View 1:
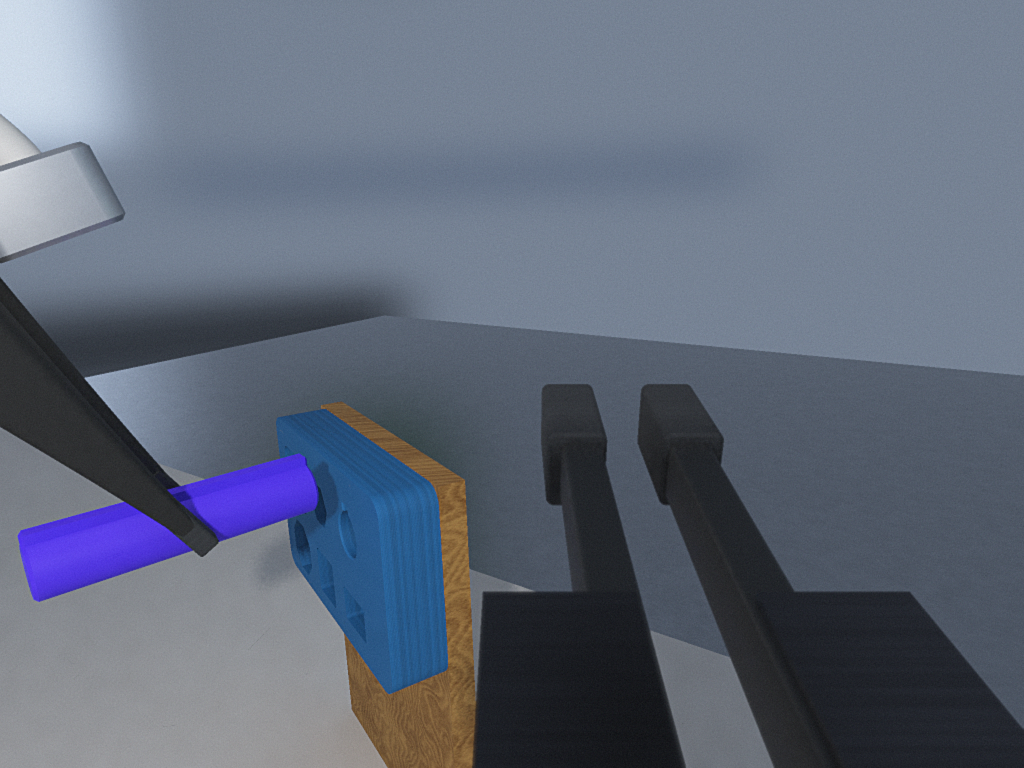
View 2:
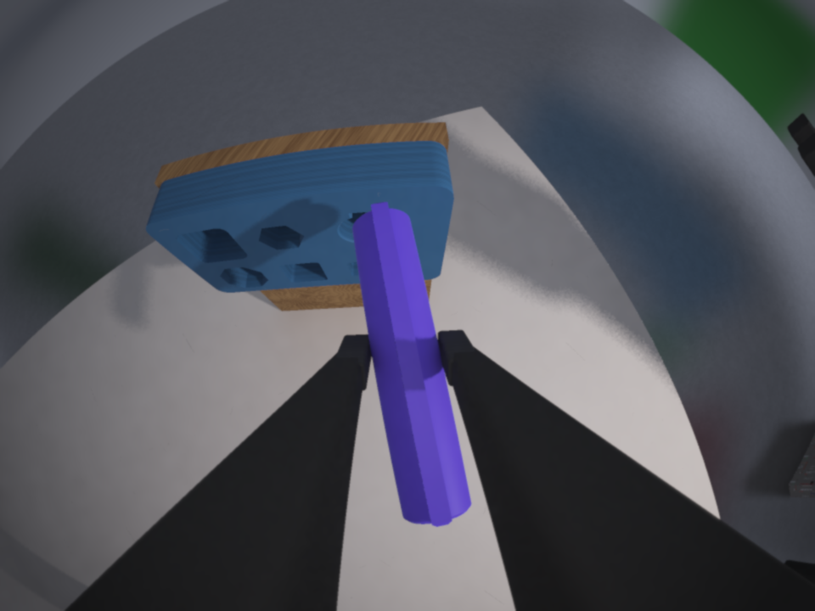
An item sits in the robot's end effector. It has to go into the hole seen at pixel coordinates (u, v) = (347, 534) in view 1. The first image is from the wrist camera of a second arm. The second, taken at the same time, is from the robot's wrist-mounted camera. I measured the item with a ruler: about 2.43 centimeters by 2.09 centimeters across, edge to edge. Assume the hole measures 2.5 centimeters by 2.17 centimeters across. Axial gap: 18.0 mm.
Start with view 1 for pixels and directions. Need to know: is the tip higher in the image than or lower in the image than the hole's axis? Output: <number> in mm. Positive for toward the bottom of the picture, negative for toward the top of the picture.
-24.8
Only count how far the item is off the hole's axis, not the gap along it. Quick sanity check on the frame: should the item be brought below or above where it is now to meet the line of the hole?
Below
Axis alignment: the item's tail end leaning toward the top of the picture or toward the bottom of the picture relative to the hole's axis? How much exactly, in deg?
4° down
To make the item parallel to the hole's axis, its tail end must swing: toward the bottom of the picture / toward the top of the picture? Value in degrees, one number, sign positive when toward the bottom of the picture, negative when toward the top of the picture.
-4
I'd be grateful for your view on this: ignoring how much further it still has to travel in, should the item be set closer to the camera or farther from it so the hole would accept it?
farther
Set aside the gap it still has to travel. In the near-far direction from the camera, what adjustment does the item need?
Move it farther from the camera.
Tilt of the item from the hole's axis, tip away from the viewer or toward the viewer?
away
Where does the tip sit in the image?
[308, 485]
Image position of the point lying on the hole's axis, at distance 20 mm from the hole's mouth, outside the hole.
[303, 547]
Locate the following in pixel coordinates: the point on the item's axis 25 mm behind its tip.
[248, 504]
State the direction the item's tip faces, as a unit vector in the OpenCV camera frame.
[0.76, -0.20, 0.62]
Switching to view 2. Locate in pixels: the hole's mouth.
[362, 231]
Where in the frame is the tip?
[380, 223]
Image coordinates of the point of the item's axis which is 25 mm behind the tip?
[392, 286]
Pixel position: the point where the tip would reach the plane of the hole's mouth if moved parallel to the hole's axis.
[380, 185]
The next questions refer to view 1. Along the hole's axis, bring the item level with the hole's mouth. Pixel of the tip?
[349, 475]
